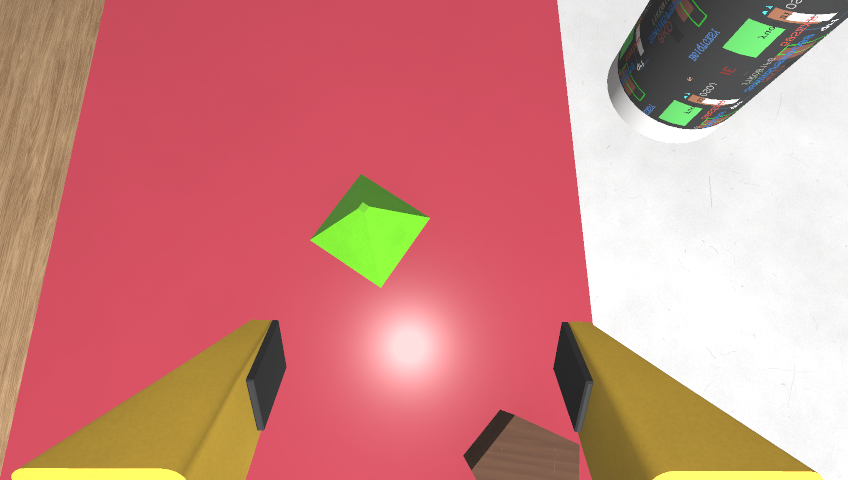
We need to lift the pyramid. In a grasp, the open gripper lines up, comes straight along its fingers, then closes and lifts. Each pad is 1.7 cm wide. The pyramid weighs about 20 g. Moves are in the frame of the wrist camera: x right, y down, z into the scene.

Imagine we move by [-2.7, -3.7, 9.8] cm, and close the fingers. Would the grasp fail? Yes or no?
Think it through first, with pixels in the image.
Open fingertips: [286, 223] and [444, 224]
Their height above the table: 1.2 cm
Way in: clear.
The fingers overlap it by 1.5 cm from their tips.
They meet a corner or a slope.
That's too steep for friction to hold.
Answer: Yes

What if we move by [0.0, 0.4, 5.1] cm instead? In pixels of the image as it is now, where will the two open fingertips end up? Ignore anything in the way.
[321, 325] and [520, 326]

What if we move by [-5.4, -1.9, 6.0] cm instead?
[194, 264] and [384, 265]

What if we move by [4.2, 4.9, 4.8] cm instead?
[431, 444] and [632, 445]

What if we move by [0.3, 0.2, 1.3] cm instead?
[304, 340] and [553, 341]
